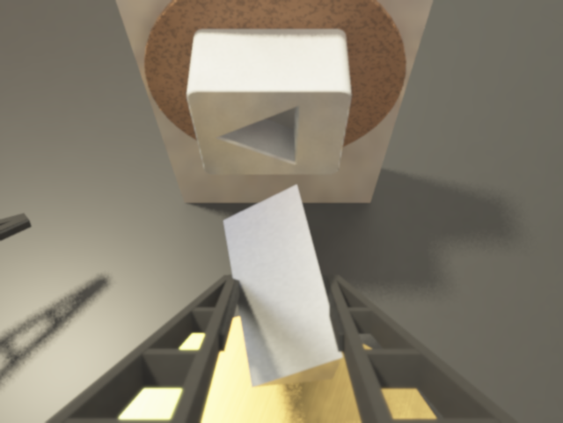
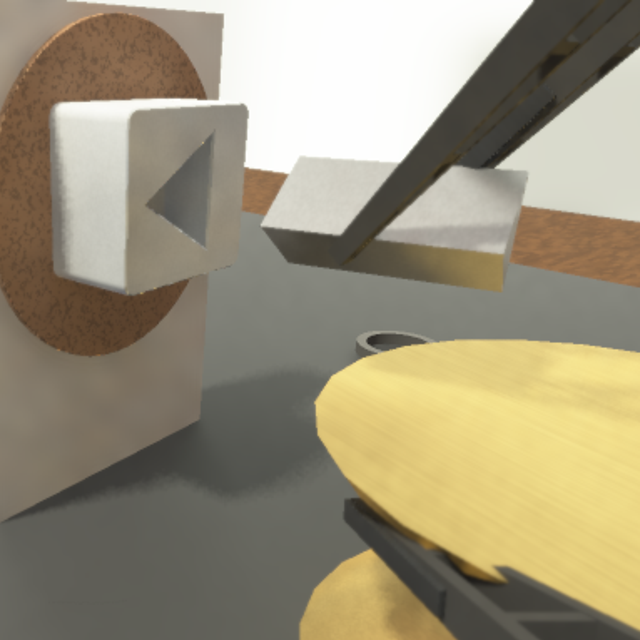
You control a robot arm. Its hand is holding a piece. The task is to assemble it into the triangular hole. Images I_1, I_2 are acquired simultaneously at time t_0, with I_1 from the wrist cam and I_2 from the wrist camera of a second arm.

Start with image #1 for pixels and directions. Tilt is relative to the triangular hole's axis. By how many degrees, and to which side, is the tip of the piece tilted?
11.7° to the left

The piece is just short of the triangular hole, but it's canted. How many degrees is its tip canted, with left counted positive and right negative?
+11.7°

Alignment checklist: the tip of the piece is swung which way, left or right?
left

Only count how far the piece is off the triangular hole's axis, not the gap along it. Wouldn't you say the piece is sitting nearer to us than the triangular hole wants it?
No

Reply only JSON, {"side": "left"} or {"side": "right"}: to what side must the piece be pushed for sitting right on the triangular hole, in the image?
{"side": "left"}

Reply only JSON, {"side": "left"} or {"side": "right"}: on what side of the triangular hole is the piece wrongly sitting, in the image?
{"side": "right"}

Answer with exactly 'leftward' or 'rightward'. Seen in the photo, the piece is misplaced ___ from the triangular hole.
rightward
